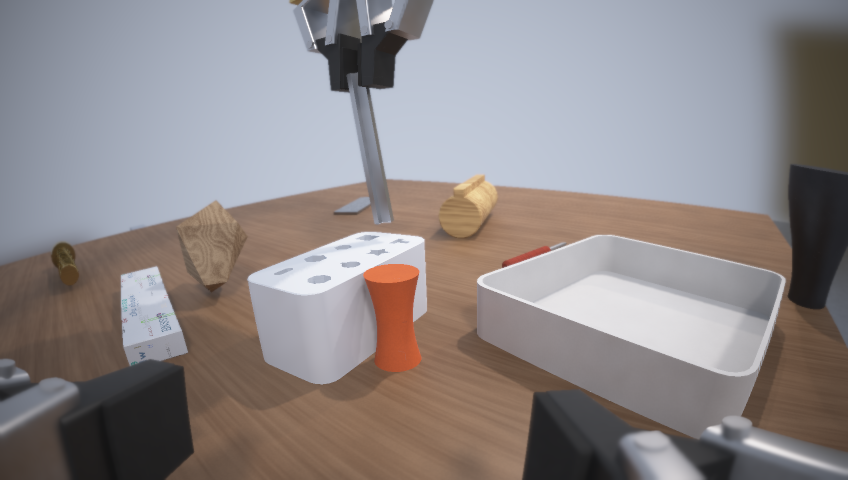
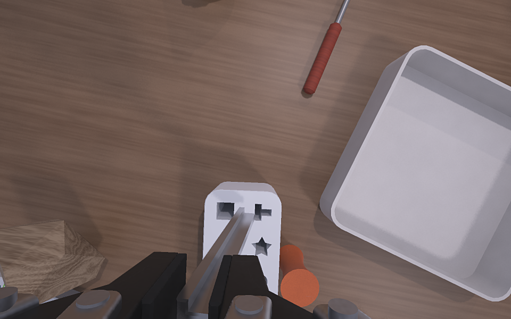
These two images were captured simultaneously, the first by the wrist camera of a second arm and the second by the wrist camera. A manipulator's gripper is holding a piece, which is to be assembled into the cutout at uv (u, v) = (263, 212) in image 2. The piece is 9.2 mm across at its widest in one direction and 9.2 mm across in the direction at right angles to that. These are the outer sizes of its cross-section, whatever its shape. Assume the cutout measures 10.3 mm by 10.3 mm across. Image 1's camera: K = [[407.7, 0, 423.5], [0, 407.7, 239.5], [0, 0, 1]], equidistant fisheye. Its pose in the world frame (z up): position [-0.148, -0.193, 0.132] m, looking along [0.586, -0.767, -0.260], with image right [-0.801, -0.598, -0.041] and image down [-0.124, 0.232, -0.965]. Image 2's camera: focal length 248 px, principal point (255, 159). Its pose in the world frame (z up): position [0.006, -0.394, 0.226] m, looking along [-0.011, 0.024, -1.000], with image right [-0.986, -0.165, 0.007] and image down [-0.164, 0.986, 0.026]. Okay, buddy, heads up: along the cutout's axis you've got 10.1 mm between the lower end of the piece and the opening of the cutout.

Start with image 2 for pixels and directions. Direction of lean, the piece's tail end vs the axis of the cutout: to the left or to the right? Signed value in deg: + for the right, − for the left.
-7
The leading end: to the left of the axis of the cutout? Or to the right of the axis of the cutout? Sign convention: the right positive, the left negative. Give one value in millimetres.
-9.6
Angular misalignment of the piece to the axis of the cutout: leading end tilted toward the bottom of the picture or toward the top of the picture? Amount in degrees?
2 deg up
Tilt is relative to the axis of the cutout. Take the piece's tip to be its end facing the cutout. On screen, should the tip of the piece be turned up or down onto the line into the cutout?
down
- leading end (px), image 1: (386, 222)
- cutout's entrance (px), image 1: (400, 241)
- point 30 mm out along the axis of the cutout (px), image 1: (397, 187)
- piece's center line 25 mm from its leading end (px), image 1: (377, 178)
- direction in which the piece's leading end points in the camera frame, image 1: [0.17, 0.96, 0.24]
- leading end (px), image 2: (247, 215)
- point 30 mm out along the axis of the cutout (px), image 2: (265, 227)
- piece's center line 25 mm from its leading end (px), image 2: (239, 230)
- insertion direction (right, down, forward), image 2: [-0.01, -0.03, 1.00]
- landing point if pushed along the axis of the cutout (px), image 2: (247, 211)
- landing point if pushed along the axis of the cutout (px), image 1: (387, 239)
